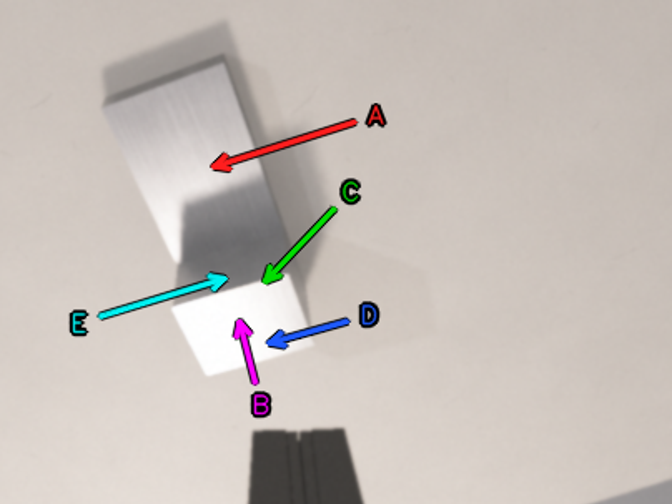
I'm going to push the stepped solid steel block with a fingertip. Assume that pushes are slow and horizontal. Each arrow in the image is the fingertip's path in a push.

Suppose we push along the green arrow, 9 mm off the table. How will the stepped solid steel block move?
It slides, and turns clockwise by about 30° (seen from above).
